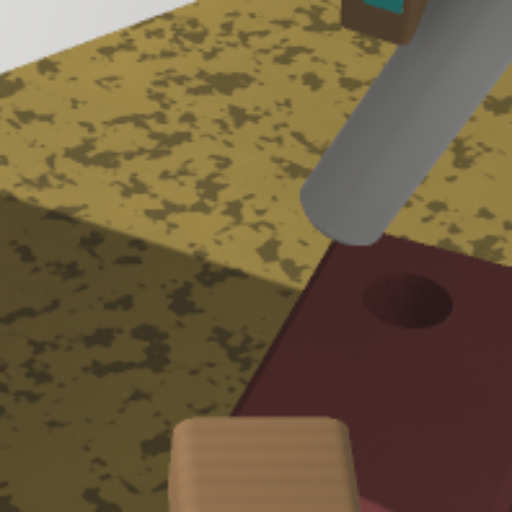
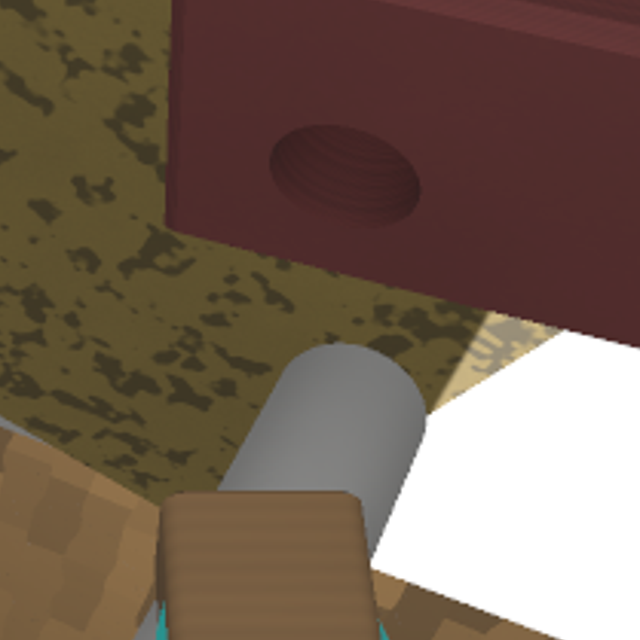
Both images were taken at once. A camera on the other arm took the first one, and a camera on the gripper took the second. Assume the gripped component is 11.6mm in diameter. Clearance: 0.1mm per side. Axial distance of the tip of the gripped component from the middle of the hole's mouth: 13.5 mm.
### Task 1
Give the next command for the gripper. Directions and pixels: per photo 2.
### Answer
Tilt the gripped component's tail end 5° right and 22° to the far side, pivoting on its tip. Shift the gripped component 5.9 mm left and 9.1 mm to the near side. Then guide it straight in.
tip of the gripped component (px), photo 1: (336, 217)
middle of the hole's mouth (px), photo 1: (406, 300)
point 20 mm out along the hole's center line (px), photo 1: (429, 173)
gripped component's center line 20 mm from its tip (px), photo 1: (419, 102)
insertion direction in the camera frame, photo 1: [0.00, 0.78, 0.62]
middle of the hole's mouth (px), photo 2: (344, 177)
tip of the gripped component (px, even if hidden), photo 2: (354, 402)
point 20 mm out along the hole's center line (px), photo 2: (275, 382)
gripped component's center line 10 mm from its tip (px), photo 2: (319, 472)
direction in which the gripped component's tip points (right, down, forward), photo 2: [0.39, -0.44, 0.81]
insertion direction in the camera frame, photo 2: [0.34, -0.75, 0.56]
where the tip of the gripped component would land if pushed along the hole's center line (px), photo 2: (395, 268)
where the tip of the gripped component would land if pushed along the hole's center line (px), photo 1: (324, 301)
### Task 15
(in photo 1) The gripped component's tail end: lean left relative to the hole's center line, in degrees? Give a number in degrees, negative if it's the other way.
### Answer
-23
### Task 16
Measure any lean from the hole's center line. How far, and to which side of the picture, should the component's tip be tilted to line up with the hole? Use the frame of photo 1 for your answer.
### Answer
23° to the right
